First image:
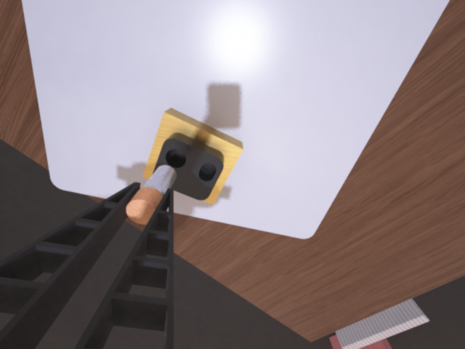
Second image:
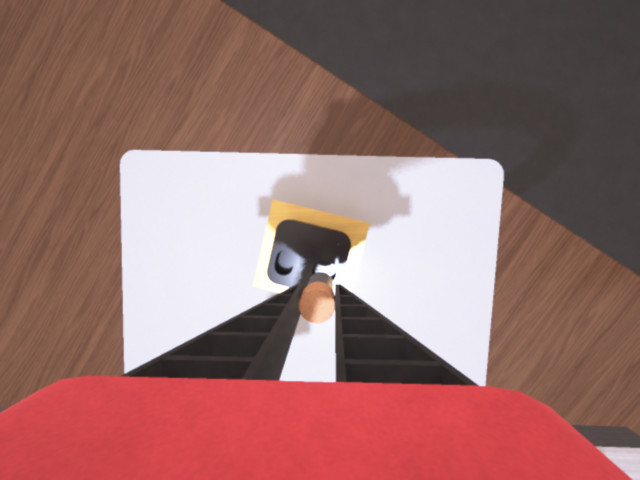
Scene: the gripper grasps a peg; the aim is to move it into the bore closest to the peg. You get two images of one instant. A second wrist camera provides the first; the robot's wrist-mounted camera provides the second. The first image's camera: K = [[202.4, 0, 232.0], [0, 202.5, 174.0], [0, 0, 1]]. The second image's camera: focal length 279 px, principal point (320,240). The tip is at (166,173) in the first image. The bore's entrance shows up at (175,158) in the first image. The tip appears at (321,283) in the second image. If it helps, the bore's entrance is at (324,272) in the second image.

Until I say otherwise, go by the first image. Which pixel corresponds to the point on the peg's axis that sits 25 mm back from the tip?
(157,188)

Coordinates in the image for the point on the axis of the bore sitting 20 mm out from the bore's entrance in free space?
(170,166)

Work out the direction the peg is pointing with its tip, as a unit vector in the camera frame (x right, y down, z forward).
[0.00, -0.46, 0.89]

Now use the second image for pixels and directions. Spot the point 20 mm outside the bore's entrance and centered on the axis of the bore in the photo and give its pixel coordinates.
(323,277)

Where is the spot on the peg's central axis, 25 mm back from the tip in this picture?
(319,291)

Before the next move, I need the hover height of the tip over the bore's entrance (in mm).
35.3

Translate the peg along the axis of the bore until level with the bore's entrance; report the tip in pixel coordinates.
(323,273)

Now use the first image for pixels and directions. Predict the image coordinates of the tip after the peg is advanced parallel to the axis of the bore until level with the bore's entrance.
(176,158)

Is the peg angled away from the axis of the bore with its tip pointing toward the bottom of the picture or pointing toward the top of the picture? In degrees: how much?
0.6° up
